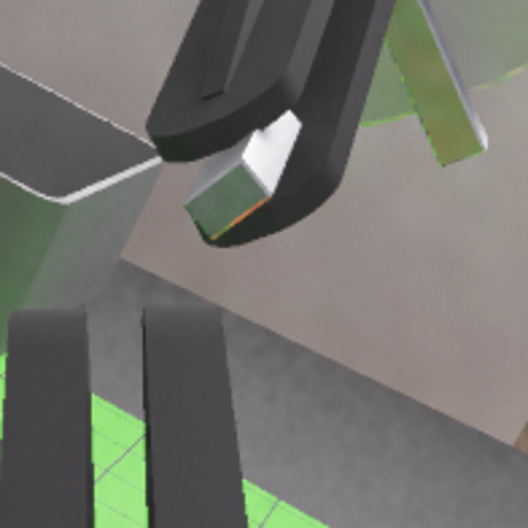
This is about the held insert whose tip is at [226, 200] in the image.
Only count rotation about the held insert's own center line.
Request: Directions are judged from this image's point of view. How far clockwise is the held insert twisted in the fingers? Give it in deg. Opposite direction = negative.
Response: -15
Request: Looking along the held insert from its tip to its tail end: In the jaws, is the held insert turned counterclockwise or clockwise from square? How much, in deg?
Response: 15° counterclockwise
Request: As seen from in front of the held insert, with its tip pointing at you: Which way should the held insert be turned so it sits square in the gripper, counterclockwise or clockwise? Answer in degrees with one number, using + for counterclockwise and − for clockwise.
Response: -15
